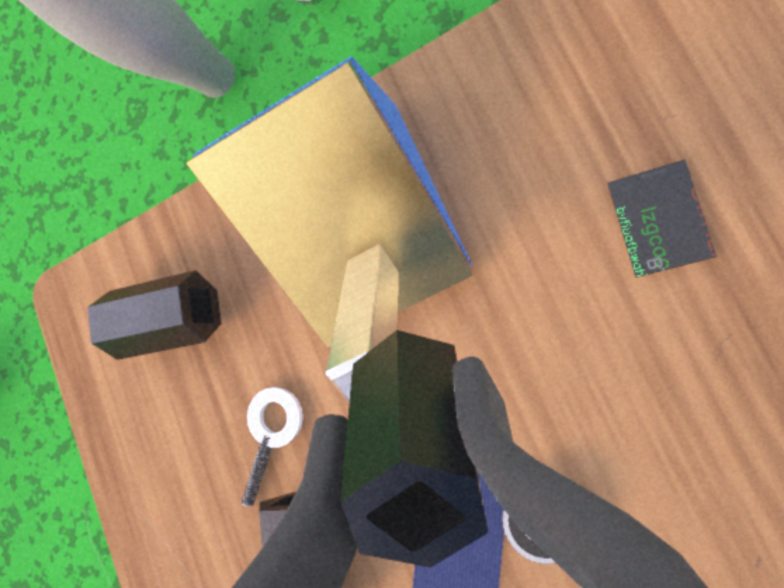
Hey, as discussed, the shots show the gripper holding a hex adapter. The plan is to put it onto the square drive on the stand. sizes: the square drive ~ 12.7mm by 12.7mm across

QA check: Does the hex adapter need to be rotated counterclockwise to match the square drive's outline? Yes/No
No

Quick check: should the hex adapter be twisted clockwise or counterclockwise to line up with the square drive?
clockwise

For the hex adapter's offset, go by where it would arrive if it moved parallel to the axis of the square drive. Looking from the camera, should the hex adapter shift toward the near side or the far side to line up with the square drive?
Far side

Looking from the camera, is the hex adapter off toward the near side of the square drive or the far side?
Near side

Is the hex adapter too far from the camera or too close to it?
Too close to the camera, by 3.7 mm.

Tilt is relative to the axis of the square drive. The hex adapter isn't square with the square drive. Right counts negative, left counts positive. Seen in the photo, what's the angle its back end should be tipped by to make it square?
1.6°

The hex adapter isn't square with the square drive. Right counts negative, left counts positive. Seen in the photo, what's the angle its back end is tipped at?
-1.6°

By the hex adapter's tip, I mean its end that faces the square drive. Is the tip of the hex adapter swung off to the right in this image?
No.

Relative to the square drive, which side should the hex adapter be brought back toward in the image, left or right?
Left

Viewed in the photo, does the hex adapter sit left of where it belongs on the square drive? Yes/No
No

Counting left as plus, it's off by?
-11.4 mm
